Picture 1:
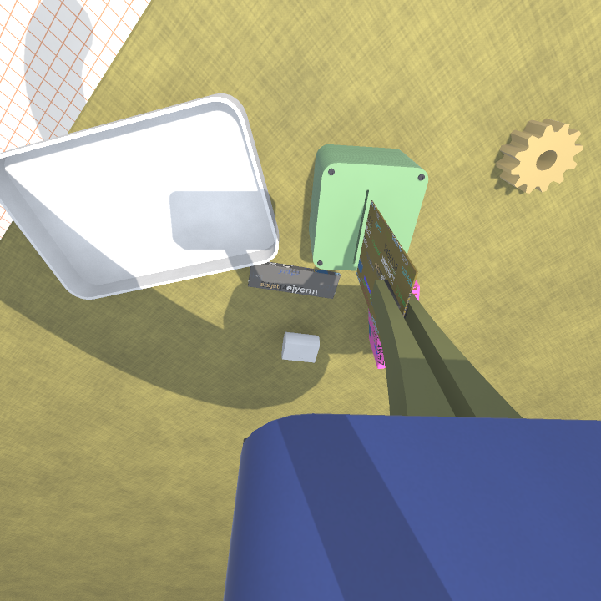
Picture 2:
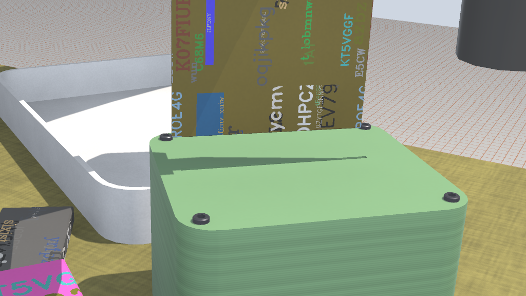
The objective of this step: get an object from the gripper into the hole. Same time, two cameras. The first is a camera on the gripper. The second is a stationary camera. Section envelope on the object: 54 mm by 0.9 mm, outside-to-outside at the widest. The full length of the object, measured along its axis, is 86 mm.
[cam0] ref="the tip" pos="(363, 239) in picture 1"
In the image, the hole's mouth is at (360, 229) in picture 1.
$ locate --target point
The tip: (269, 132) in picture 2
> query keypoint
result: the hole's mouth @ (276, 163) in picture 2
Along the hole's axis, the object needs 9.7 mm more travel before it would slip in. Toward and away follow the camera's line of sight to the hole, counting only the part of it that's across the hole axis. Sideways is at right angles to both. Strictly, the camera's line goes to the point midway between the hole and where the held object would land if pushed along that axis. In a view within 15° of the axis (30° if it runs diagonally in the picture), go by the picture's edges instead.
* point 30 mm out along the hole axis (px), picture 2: (281, 59)
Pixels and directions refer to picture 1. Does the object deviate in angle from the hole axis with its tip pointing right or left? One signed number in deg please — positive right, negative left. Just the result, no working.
-1
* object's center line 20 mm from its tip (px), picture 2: (272, 61)
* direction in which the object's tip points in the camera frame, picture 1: [-0.04, -0.58, 0.81]
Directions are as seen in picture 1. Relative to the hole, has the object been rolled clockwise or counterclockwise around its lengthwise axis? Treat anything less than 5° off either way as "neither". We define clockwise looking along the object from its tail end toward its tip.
neither
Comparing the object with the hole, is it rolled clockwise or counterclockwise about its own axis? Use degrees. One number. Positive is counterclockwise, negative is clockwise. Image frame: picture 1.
0
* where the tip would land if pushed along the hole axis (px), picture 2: (268, 164)
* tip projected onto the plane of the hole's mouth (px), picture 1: (361, 233)
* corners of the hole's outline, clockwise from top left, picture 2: (183, 168), (362, 156), (364, 158), (184, 170)
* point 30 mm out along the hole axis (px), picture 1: (369, 250)
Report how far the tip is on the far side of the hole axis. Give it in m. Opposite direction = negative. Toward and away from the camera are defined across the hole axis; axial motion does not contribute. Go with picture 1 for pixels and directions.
0.0030
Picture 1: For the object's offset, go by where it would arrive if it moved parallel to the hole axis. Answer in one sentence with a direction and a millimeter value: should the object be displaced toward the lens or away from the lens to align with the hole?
It should be displaced 3.0 mm toward the lens.
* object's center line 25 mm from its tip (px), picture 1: (372, 257)
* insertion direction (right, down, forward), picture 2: [-0.04, 0.94, 0.35]
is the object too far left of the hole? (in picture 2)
yes
